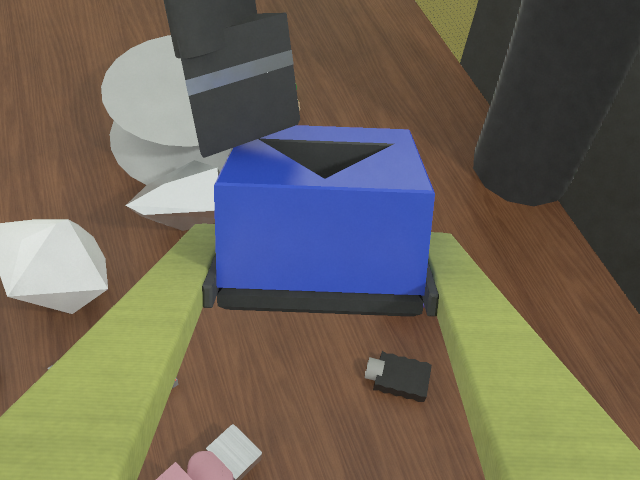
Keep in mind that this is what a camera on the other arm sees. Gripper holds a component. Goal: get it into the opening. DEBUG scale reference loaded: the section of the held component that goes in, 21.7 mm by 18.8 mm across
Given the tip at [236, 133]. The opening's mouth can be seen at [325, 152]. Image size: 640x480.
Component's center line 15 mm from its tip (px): [222, 55]
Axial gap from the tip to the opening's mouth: 2 mm
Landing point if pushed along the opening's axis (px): [236, 143]
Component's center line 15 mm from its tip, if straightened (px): [235, 53]
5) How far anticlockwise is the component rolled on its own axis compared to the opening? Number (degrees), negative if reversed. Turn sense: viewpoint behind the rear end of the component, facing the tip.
-22.7
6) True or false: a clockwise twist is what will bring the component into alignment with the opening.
False
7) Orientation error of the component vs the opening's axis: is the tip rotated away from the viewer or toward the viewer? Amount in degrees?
5.4° away
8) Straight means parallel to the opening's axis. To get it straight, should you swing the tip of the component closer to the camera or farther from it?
closer
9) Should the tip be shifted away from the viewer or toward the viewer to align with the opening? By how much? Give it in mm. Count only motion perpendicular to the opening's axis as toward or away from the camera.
5 mm toward
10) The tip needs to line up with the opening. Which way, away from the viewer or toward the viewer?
Toward
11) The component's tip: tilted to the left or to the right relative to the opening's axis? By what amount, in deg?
8.4° right
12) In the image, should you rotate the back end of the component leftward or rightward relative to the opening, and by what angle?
Rightward, 8.4°
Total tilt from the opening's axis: 10.0°
